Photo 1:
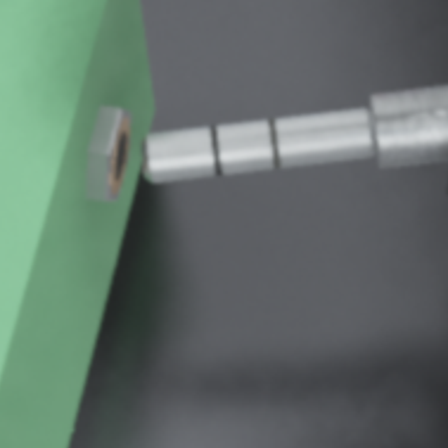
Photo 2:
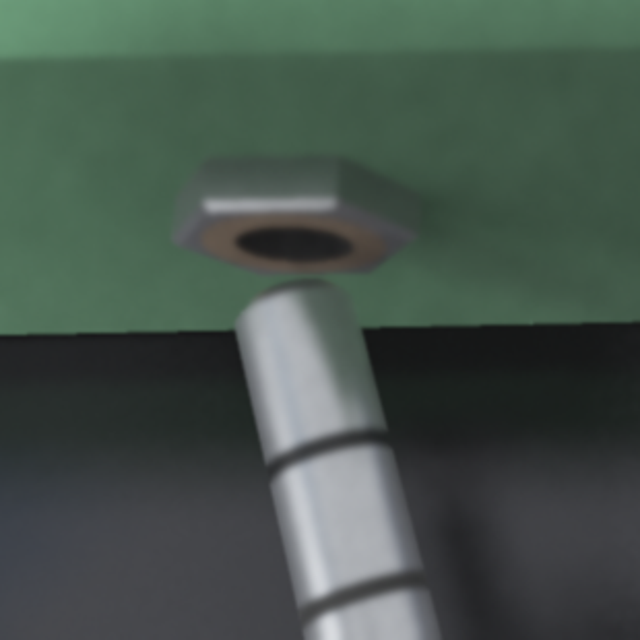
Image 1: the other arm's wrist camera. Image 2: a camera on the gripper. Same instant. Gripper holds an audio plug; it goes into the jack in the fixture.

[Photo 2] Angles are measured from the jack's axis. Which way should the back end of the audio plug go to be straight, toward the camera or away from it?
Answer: Away from the camera, by 6°.
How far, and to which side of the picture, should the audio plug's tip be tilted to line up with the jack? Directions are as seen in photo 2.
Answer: 16° to the right
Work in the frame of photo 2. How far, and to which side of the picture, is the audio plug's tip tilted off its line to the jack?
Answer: 16° to the left
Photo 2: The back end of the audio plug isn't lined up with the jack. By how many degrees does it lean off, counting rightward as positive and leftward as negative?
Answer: +16°
